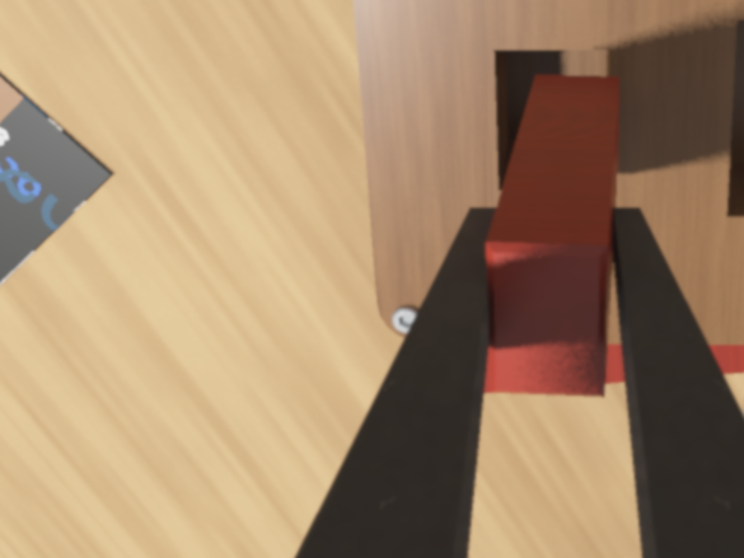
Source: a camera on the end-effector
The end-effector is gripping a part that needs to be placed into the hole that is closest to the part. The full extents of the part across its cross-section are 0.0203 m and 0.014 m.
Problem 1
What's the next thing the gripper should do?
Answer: Swing the part's rear end 3° to the right, pivoting on its tip. Move the part 4 mm to the left. Then push it straight in.

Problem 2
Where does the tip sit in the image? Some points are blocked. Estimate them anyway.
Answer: [577, 130]

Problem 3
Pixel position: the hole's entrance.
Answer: [552, 121]

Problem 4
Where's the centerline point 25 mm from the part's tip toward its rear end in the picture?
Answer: [568, 188]

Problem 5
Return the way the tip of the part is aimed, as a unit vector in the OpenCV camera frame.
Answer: [0.07, -0.38, 0.92]

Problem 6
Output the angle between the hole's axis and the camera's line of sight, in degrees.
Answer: 20

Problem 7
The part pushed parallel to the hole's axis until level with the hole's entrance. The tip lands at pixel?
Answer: [577, 122]

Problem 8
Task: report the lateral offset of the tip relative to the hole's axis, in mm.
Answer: 4
